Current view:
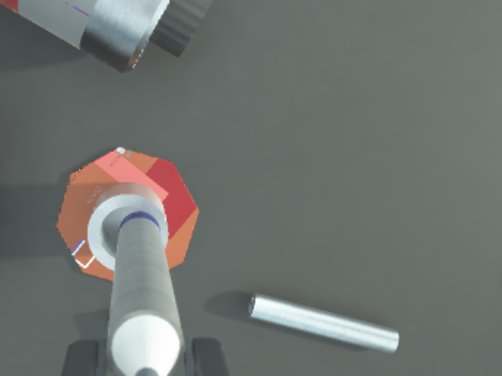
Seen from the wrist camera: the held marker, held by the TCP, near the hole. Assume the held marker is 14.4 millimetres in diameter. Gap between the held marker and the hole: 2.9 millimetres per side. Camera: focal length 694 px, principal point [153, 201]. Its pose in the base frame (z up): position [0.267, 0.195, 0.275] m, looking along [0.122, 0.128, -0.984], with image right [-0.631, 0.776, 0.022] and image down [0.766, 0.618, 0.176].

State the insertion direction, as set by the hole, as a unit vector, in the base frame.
[0.00, 0.00, -1.00]

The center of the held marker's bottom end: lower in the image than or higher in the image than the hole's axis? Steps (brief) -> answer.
Leading end at [139, 231], hole at [127, 234]
Gap along the axis ≈ 6.6 mm
Pushed straight in, it lands at [139, 227]
Its miss has a component of 6.6 px toward the top of the picture
Scale that way ≈ 2.73 px/mm
Offset = 6.6 / 2.73 = 2.4 mm
Final answer: higher

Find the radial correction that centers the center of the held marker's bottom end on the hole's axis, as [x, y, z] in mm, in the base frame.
[4.5, -1.7, 0.0]

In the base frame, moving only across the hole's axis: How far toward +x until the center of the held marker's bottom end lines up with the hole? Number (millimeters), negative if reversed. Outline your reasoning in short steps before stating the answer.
Move to the right ≈ -4.1 mm, along [-0.63, 0.78, 0.00]
Move toward the bottom of the picture ≈ 2.4 mm, along [0.78, 0.63, 0.00]
x: -4.1 × -0.63 + 2.4 × 0.78 = 4.5 mm
Final answer: 4.5

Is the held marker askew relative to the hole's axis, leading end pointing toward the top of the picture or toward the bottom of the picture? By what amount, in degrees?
2° down

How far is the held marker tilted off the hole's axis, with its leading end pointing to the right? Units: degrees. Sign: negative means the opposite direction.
0
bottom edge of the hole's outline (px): [128, 261]
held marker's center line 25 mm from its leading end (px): [140, 246]
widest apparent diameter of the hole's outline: 56 px
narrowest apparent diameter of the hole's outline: 55 px
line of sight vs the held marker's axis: 11°
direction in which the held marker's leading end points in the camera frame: [-0.03, -0.14, 0.99]
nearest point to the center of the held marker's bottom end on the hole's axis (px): [127, 238]
